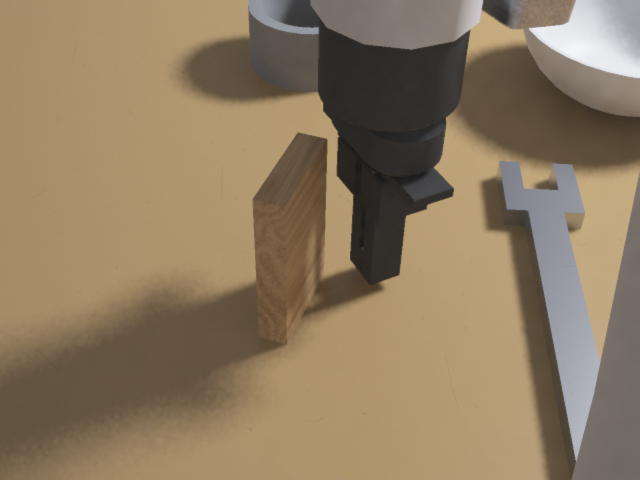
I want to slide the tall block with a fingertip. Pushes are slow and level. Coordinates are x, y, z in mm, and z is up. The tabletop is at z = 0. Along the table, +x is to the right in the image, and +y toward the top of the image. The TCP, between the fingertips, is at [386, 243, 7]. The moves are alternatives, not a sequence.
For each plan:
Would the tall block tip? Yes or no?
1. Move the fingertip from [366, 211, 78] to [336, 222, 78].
Yes
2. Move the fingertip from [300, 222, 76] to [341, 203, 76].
Yes
